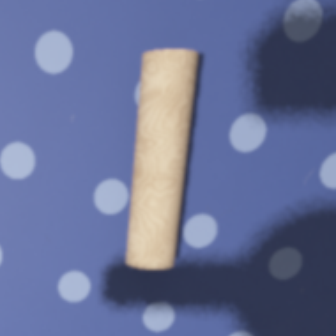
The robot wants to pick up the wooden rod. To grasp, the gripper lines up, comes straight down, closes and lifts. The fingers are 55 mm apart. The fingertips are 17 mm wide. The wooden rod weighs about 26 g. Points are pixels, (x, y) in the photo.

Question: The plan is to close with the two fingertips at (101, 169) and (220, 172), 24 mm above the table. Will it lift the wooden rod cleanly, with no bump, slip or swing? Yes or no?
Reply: No
